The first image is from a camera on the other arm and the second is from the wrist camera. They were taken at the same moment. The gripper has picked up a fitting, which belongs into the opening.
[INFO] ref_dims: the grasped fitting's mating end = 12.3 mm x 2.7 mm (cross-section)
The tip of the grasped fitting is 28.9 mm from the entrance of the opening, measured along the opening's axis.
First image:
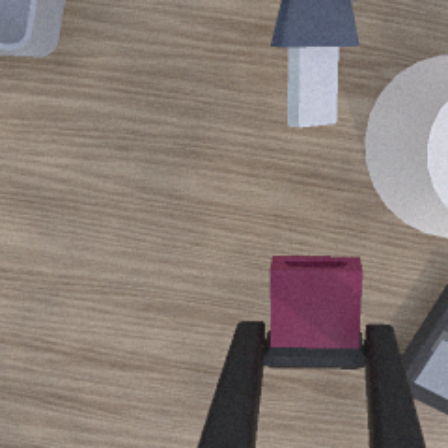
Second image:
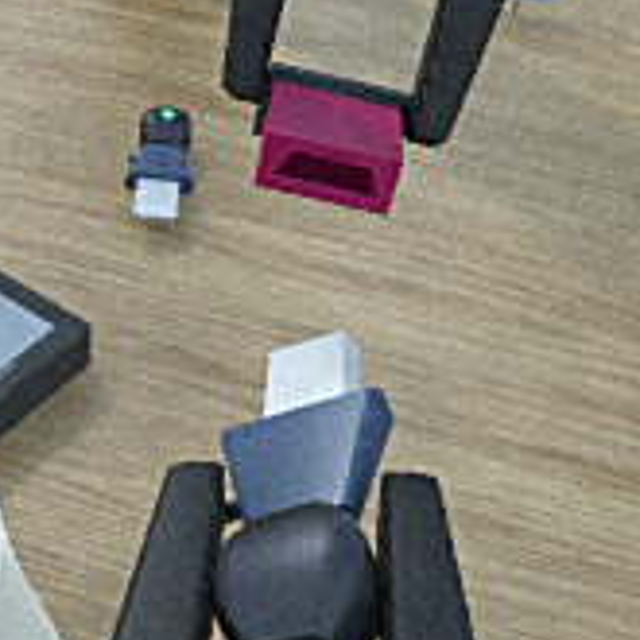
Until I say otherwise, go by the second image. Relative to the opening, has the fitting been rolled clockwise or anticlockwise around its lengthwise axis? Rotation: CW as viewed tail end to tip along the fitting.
Anticlockwise
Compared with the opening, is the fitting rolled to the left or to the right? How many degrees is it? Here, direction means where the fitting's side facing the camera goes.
Left, 34°
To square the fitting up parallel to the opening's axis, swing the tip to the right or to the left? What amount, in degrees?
0°
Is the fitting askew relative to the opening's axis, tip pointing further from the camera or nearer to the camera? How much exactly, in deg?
Further, 2°
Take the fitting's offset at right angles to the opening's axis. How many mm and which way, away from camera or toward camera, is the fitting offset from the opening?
10.6 mm away from the camera.
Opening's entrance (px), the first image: (316, 263)
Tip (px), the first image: (314, 124)
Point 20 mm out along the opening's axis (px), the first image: (318, 174)
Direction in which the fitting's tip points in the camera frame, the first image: [-0.02, 0.88, 0.47]
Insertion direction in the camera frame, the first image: [-0.02, 0.90, 0.43]
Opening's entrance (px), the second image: (328, 174)
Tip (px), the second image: (310, 349)
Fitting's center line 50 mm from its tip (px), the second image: (296, 624)
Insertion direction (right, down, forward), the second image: [0.07, -0.63, 0.77]
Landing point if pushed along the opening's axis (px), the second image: (316, 238)
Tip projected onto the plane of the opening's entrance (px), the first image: (312, 246)
